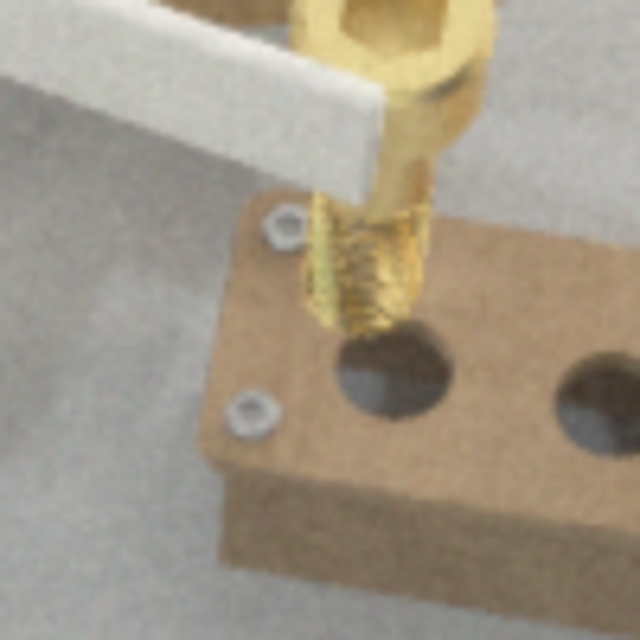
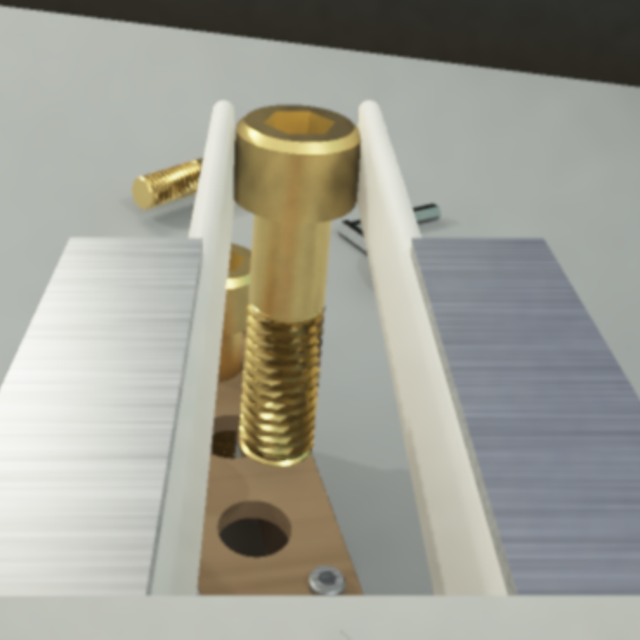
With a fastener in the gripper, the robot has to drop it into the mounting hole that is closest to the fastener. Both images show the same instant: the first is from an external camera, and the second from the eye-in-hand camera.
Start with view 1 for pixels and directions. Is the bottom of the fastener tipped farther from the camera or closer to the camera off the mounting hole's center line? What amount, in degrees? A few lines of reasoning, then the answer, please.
If it were straight, the fastener would be seen about 28° from end-on
It's seen about 28° from end-on
Its top leans 28 - 28 = 0°
Answer: 0°

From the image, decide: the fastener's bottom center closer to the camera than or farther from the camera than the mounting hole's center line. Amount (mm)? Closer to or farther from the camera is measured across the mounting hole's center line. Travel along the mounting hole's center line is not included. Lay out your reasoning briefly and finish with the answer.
View 1: bottom at [359, 286], mounting hole at [394, 367]
View 2: bottom at [276, 443], mounting hole at [254, 527]
Let g be the gap along the axis, d the offset away from view 1's camera, and s the offset to the right in view 1
s ≈ -4.6 mm
In view 1 it looks 7.6 mm out along the axis: 0.46 g + 0.89 d + 0.01 s = 7.6
In view 2 it looks 11.7 mm out along the axis: 0.75 g - 0.19 d + 0.63 s = 11.7
Solving: g = 19.1 mm, d = -1.3 mm
Answer: 1.3 mm closer

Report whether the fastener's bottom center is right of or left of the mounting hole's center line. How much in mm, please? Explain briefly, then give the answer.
Bottom at [359, 286], mounting hole at [394, 367]
Gap along the axis ≈ 19.0 mm
Pushed straight in, it lands at [348, 372]
Its miss has a component of 44.3 px left
Scale that way ≈ 9.74 px/mm
Offset = 44.3 / 9.74 = 4.5 mm
Answer: 4.5 mm left
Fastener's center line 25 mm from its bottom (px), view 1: [375, 164]
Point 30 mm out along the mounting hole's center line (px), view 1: [414, 228]
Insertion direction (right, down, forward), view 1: [0.02, 0.44, 0.90]
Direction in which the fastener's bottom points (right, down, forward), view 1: [0.02, 0.44, 0.90]
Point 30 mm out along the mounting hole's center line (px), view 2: [265, 363]
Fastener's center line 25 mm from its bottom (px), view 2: [286, 297]
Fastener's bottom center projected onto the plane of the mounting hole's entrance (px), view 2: [268, 548]

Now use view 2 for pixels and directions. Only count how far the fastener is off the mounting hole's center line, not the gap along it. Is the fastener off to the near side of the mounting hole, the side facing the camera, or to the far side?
near

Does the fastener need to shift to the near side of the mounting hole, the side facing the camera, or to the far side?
far

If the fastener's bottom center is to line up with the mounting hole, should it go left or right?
Left

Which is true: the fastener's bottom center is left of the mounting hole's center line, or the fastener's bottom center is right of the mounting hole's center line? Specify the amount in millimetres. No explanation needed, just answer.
2.5 mm right
